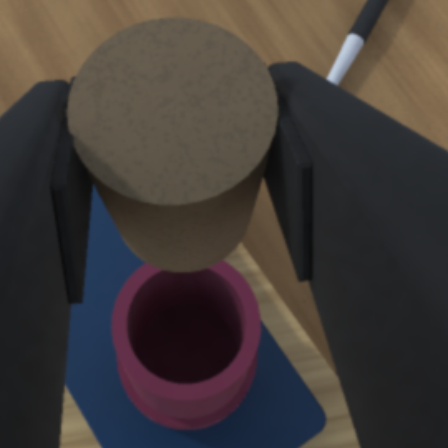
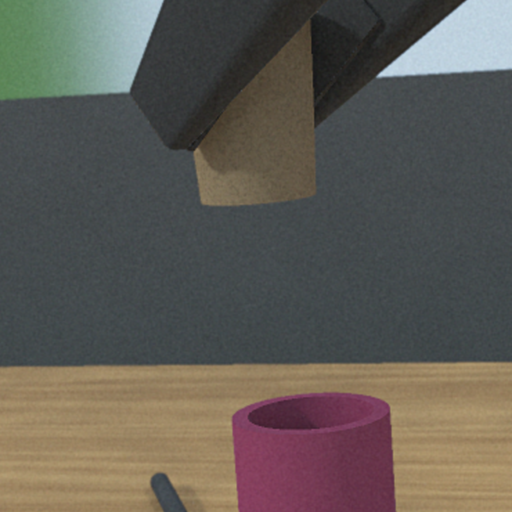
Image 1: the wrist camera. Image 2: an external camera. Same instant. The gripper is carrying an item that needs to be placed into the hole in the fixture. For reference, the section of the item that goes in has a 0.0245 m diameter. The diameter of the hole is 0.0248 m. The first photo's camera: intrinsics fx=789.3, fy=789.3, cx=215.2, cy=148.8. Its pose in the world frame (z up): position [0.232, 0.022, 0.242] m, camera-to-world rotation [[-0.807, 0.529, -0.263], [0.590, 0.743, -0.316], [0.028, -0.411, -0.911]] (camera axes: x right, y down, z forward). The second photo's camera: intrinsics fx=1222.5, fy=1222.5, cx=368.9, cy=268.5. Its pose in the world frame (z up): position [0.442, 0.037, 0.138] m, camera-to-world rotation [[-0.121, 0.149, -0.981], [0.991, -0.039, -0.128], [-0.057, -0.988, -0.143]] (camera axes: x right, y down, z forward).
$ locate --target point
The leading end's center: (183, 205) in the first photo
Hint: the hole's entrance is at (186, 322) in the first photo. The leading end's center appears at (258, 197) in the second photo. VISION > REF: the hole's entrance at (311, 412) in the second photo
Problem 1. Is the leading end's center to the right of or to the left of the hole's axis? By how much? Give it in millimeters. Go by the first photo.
left, 0.5 mm
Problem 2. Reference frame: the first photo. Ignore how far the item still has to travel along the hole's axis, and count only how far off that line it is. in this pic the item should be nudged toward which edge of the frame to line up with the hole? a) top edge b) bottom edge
b
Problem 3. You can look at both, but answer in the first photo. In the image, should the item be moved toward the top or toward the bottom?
Bottom
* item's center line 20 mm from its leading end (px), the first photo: (178, 157)
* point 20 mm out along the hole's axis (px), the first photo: (185, 299)
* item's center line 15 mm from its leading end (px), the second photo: (252, 121)
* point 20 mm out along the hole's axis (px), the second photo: (304, 311)
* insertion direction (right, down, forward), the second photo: [0.06, 0.99, 0.14]
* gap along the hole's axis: 42.0 mm
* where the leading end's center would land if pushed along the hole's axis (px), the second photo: (273, 405)
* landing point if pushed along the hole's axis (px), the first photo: (185, 273)
